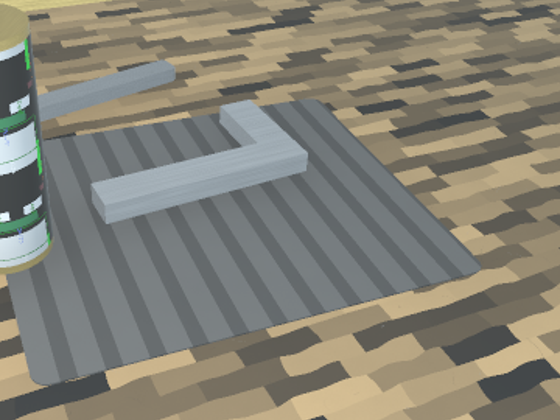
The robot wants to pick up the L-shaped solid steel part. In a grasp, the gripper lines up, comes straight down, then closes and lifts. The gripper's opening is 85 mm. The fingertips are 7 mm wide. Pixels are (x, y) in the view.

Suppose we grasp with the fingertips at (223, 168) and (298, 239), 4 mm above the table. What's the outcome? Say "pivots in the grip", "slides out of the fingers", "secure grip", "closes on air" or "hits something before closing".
hits something before closing
